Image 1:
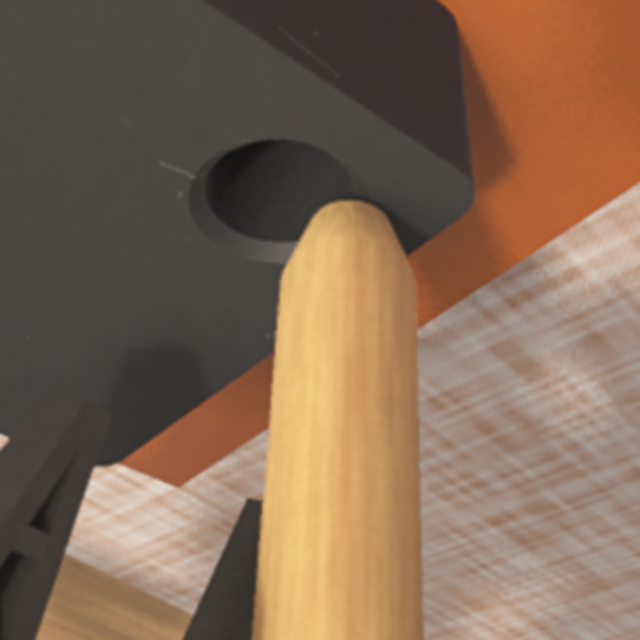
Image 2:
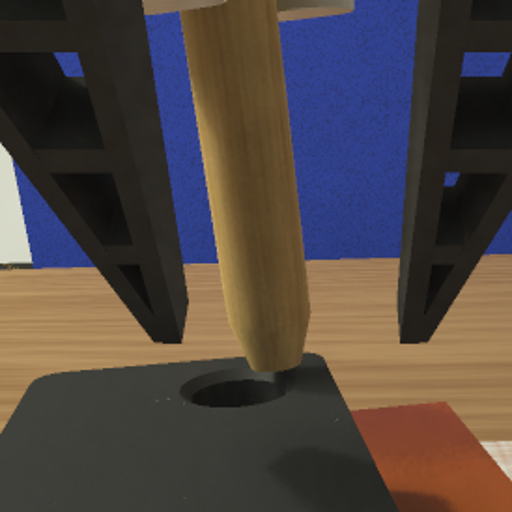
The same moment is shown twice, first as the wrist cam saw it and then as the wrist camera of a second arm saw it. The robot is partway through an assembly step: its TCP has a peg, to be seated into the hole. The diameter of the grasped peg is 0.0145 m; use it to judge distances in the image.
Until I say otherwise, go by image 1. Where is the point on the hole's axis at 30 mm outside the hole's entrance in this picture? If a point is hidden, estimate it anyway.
(270, 432)
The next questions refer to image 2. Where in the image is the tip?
(275, 363)
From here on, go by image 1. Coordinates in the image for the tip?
(350, 230)
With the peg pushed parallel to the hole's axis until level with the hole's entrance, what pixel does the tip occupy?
(350, 215)
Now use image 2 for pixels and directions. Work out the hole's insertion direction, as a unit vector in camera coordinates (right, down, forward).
[0.04, 0.91, 0.41]
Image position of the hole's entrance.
(237, 386)
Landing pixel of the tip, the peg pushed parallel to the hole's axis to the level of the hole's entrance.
(276, 375)
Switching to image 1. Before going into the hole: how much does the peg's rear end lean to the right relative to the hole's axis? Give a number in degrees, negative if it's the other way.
-1.8
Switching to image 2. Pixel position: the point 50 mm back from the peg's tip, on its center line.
(234, 51)
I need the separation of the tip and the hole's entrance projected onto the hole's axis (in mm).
2.2 mm
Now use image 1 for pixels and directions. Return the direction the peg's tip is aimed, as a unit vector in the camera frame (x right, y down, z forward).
[0.03, -0.74, 0.67]
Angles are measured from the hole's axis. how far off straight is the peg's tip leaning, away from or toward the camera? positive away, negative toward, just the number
+3.0°
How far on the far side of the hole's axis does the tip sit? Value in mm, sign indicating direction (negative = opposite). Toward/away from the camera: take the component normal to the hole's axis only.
1.7
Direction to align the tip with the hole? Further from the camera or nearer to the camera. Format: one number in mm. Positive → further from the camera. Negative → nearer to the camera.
-1.7
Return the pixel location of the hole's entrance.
(279, 204)
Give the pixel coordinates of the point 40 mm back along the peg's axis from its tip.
(340, 545)
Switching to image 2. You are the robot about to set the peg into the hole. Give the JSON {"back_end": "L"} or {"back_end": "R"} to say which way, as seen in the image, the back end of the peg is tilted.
{"back_end": "L"}
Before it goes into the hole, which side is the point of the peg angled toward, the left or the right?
It's angled toward the right.
